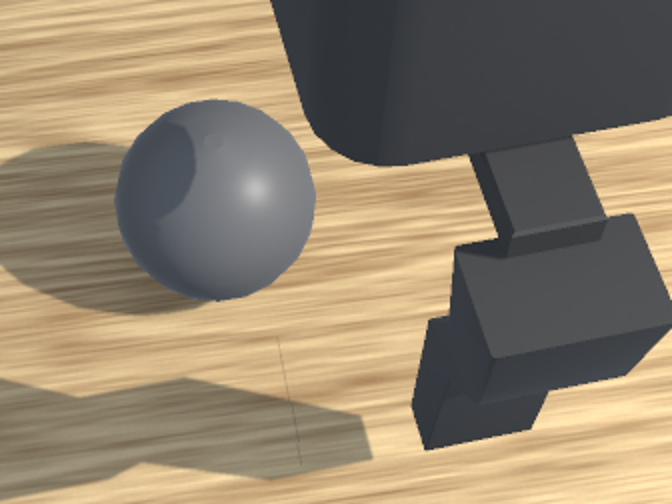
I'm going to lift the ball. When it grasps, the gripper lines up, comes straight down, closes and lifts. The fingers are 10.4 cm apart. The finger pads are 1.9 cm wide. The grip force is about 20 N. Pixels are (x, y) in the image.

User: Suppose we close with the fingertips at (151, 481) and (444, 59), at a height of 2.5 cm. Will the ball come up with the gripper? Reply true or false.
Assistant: false
